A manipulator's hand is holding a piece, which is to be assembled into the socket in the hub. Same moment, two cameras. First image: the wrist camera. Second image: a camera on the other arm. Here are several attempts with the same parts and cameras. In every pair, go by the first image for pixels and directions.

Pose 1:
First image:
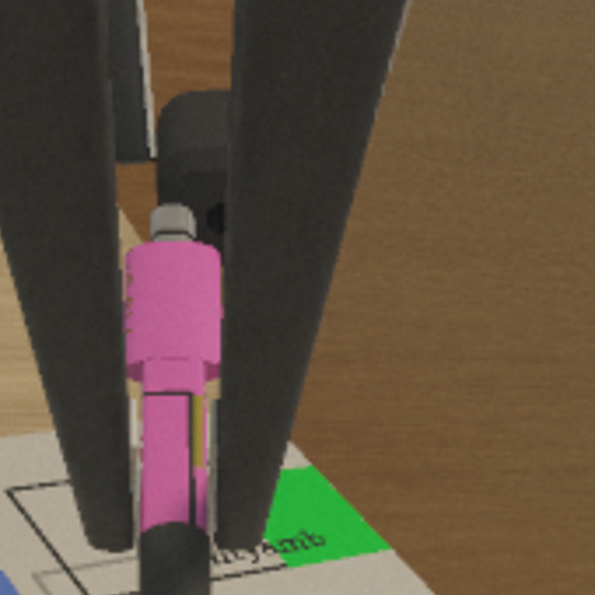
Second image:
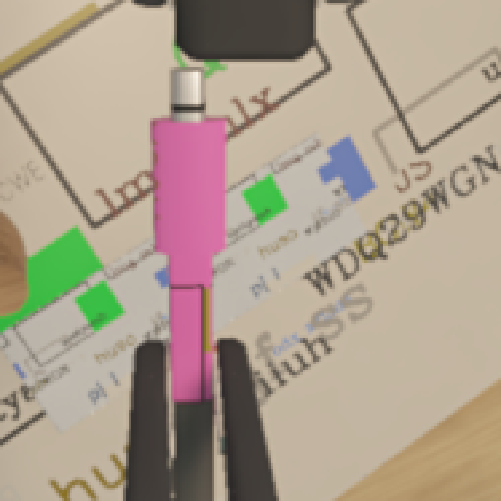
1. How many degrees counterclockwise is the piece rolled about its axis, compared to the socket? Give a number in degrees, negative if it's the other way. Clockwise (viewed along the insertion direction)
-3

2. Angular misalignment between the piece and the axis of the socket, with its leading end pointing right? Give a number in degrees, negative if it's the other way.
0

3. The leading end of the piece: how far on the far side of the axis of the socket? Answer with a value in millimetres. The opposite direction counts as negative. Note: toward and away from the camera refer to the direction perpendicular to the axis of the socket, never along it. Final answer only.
-2

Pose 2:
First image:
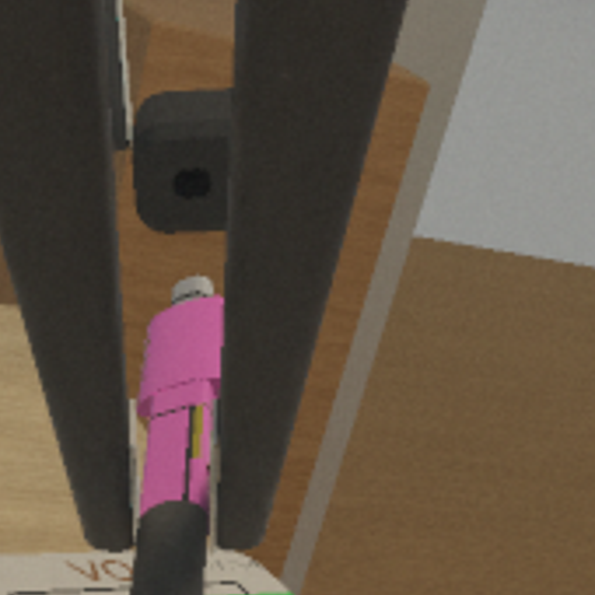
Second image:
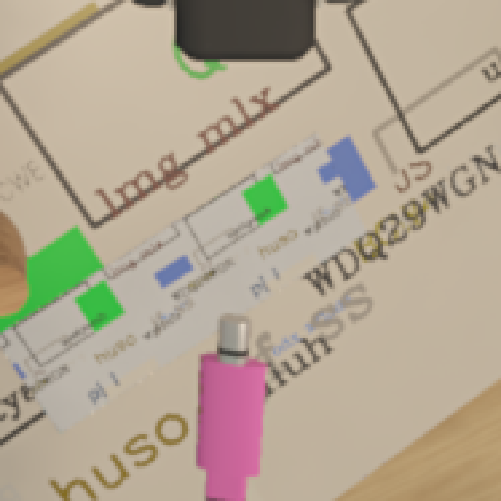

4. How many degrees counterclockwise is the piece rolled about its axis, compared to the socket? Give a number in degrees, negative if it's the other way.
+16

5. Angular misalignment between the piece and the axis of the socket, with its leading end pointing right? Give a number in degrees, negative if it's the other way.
+2

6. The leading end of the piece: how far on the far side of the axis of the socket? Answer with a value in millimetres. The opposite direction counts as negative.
-4

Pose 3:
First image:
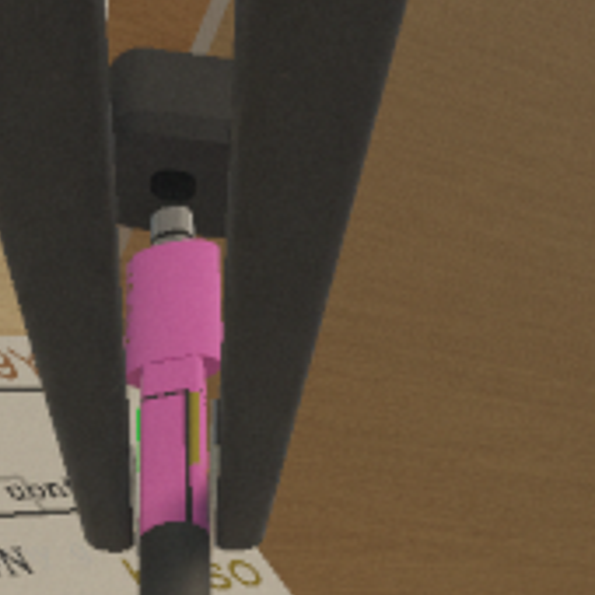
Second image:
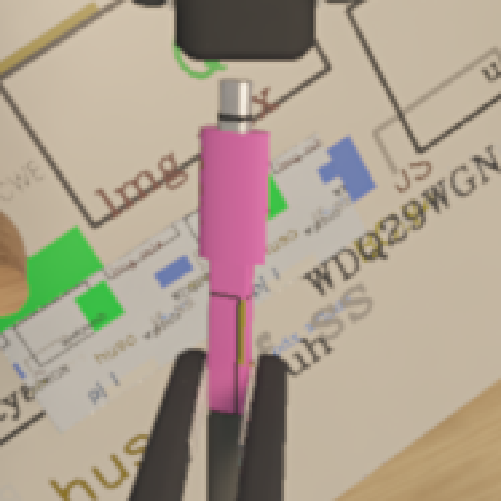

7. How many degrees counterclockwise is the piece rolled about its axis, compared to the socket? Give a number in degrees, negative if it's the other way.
+20

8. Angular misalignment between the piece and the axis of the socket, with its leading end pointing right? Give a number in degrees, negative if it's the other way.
0

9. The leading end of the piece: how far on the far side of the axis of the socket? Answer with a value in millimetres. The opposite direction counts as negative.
+2
